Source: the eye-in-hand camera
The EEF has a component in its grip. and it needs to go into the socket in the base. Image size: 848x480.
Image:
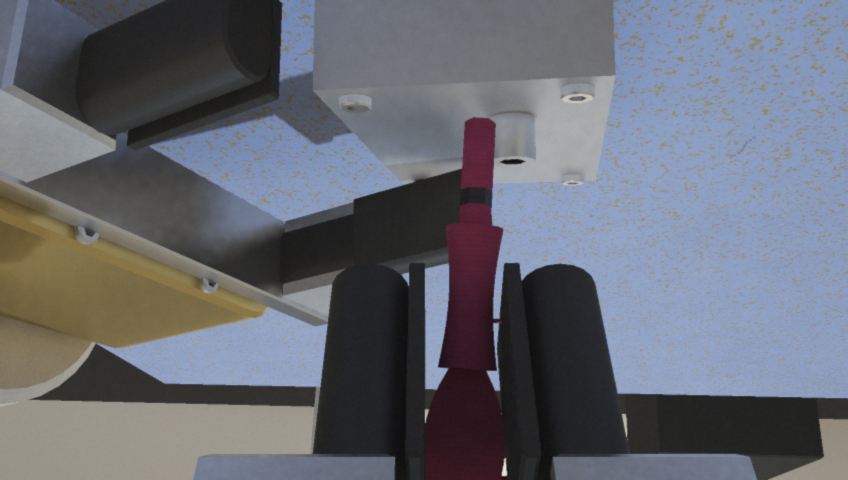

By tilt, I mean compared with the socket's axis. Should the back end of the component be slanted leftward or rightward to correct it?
It should be slanted rightward.
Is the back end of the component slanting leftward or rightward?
It slants leftward.
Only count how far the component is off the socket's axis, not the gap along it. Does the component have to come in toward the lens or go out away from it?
out
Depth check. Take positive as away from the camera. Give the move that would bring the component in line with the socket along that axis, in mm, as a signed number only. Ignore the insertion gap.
+27.9
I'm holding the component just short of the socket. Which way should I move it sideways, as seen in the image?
Right.
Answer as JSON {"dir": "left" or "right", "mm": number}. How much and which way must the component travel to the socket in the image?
{"dir": "right", "mm": 5.0}
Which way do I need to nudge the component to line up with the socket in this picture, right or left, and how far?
Right, 5.0 mm
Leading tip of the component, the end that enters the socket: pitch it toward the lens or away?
Toward the lens
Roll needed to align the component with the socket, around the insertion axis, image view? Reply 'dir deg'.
ccw 9
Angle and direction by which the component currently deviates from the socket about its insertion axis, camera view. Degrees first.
9° clockwise
